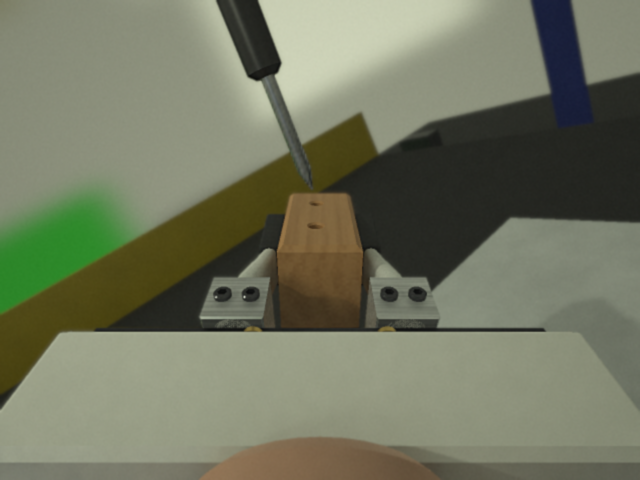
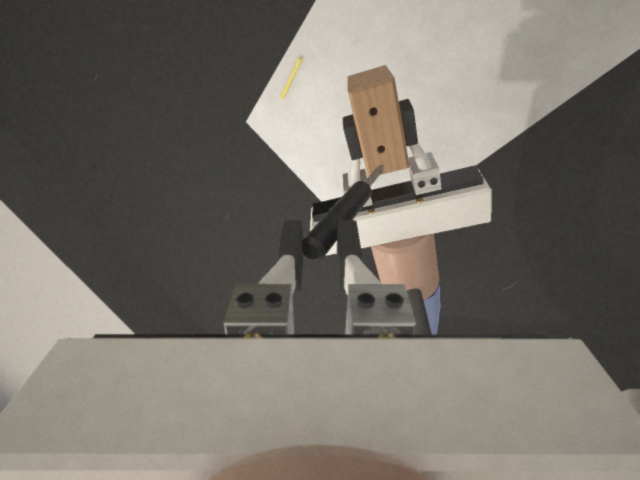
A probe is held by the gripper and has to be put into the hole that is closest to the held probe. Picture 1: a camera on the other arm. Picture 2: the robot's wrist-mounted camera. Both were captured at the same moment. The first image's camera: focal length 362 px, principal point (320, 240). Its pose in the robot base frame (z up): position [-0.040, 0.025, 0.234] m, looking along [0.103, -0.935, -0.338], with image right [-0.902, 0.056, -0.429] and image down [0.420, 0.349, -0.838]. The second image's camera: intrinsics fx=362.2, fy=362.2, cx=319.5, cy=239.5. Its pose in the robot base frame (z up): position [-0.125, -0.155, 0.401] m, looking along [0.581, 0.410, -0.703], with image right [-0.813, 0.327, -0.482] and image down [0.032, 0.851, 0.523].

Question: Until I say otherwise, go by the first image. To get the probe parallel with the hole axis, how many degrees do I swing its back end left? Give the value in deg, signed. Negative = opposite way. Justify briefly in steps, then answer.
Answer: Tip at (312, 189)
50 mm back along its center line: (247, 27)
If it were straight, that would be at (310, 10)
The difference has a component of 64.6 px left
At about 3.63 px/mm, that's 64.6 / 3.63 = 17.8 mm
Its back end leans asin(17.8 / 50) = 21° that way, so its tip points right
=> -21
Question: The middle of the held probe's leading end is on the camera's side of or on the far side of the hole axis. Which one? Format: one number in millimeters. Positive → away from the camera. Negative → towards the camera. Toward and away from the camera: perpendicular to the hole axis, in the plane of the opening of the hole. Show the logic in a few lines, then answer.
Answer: The first image: tip at (312, 189), hole at (315, 225)
The second image: tip at (383, 165), hole at (381, 149)
Let g be the gap along the axis, d the offset away from the first image's camera, and s the offset to the right in the first image
s ≈ -1.2 mm
In the first image it looks 11.8 mm out along the axis: 0.92 g + 0.4 d = 11.8
In the second image it looks 9.0 mm out along the axis: 0.33 g - 0.94 d + 0.02 s = 9.0
Solving: g = 14.7 mm, d = -4.4 mm
=> -4.4
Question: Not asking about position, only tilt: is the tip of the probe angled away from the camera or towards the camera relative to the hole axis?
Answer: towards
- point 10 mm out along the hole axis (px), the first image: (315, 198)
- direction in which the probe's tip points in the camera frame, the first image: [0.36, 0.87, 0.33]
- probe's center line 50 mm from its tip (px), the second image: (353, 200)
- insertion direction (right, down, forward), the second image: [0.06, -0.53, 0.84]
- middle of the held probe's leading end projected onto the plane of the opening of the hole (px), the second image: (381, 156)
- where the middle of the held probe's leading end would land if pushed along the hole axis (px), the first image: (312, 230)
